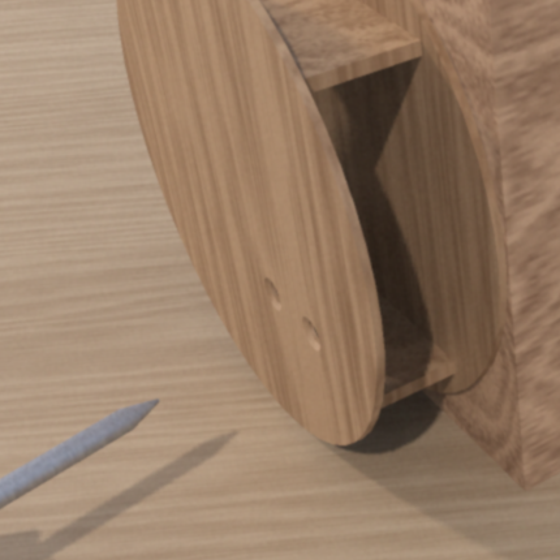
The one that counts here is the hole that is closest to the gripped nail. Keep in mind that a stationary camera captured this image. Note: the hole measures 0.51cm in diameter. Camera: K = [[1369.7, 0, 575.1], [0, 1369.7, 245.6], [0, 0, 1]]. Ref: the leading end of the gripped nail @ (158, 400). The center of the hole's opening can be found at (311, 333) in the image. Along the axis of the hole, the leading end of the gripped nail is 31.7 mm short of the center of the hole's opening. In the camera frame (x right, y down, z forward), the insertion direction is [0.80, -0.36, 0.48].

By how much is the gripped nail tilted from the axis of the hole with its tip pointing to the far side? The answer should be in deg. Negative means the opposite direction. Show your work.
Tip at (158, 400)
20 mm back along its center line: (60, 458)
If it were straight, that would be at (51, 446)
The difference has a component of 1.4 px to the near side
At about 0.67 px/mm, that's 1.4 / 0.67 = 2.1 mm
Its rear end leans asin(2.1 / 20) = 6° that way, so its tip points to the far side
Final answer: +6

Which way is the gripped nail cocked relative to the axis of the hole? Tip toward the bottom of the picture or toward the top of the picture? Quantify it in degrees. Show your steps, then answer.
Tip at (158, 400)
20 mm back along its center line: (60, 458)
If it were straight, that would be at (51, 446)
The difference has a component of 14.3 px toward the bottom of the picture
At about 5.66 px/mm, that's 14.3 / 5.66 = 2.5 mm
Its rear end leans asin(2.5 / 20) = 7° that way, so its tip points toward the top of the picture
Final answer: up, 7 degrees

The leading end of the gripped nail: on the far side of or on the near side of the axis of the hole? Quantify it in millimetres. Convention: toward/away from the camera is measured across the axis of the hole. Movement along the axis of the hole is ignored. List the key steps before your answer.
Tip at (158, 400), hole at (311, 333)
Gap along the axis ≈ 31.7 mm
Pushed straight in, it lands at (312, 333)
Its miss has a component of 1.6 px to the near side
Scale that way ≈ 1.53 px/mm
Offset = 1.6 / 1.53 = 1.0 mm
Final answer: near side, 1.0 mm

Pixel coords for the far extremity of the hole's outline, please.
(307, 335)

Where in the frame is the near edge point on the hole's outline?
(314, 332)

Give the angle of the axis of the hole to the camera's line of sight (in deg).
73 degrees
